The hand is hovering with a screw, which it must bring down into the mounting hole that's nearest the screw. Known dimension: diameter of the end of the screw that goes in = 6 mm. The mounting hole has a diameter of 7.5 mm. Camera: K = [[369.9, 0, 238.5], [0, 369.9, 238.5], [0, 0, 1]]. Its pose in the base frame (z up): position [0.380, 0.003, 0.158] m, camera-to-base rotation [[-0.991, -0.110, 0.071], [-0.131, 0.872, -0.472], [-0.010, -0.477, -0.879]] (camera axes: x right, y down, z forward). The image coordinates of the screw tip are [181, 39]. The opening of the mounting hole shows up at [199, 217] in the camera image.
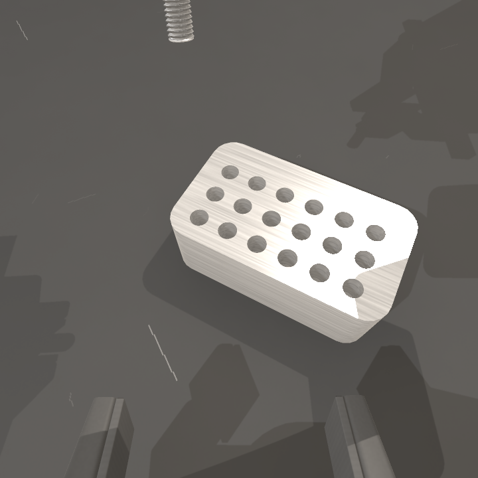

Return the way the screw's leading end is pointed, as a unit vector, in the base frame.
[-0.07, 0.35, -0.93]
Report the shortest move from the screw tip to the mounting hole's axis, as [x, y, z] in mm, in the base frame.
[3.0, 3.2, 0.0]
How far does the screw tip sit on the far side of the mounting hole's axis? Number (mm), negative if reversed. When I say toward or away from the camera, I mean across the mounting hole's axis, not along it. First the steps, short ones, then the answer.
Leading end at [181, 39], mounting hole at [199, 217]
Gap along the axis ≈ 72.5 mm
Pushed straight in, it lands at [208, 211]
Its miss has a component of 4.4 px farther from the camera
Scale that way ≈ 2.12 px/mm
Offset = 4.4 / 2.12 = 2.1 mm
Answer: 2.1
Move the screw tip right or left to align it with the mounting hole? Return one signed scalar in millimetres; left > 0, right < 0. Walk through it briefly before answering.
Leading end at [181, 39], mounting hole at [199, 217]
Gap along the axis ≈ 72.5 mm
Pushed straight in, it lands at [208, 211]
Its miss has a component of 9.7 px right
Scale that way ≈ 2.52 px/mm
Offset = 9.7 / 2.52 = 3.8 mm
Answer: 3.8
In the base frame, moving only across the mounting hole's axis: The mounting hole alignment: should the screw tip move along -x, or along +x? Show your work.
Move right ≈ -3.8 mm, along [-0.95, -0.32, 0.00]
Move farther from the camera ≈ -2.1 mm, along [0.32, -0.95, 0.00]
x: -3.8 × -0.95 + -2.1 × 0.32 = 2.9 mm
Answer: +x
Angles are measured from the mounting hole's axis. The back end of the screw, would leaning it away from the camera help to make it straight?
No
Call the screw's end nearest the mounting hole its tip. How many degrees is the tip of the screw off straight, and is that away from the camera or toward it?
21°, toward the camera
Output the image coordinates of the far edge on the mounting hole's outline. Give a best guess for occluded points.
[197, 209]
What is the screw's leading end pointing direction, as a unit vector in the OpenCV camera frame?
[0.04, 0.76, 0.65]
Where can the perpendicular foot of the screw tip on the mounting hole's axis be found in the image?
[165, 47]
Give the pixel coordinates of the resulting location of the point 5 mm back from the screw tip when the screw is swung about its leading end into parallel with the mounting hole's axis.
[178, 17]
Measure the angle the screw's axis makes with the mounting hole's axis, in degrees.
21
